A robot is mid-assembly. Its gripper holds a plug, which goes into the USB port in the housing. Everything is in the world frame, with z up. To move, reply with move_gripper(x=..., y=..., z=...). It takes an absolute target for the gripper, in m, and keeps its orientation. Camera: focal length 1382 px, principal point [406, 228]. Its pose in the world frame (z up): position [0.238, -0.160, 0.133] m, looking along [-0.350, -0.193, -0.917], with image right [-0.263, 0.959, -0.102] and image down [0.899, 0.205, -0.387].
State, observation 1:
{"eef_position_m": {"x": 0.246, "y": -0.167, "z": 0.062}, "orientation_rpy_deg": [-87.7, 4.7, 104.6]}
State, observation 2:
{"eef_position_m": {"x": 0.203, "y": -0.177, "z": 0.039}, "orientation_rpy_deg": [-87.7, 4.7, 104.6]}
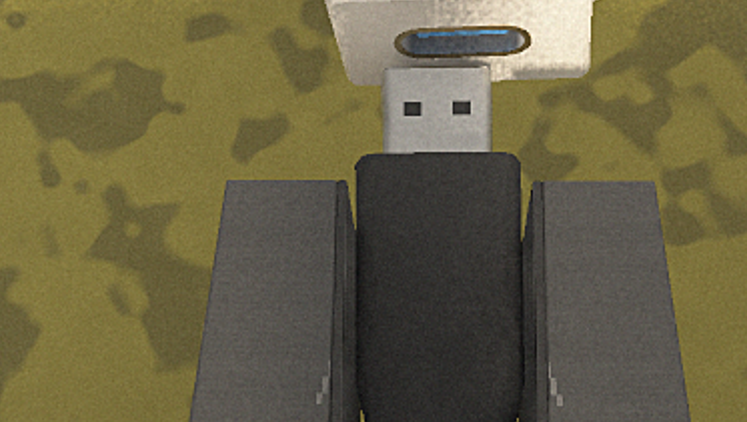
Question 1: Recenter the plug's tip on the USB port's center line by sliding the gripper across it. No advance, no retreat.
move_gripper(x=0.202, y=-0.175, z=0.042)

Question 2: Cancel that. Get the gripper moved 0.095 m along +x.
move_gripper(x=0.298, y=-0.177, z=0.039)

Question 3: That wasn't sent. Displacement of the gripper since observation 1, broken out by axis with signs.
{"x": -0.043, "y": -0.010, "z": -0.023}

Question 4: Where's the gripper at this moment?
{"x": 0.203, "y": -0.177, "z": 0.039}
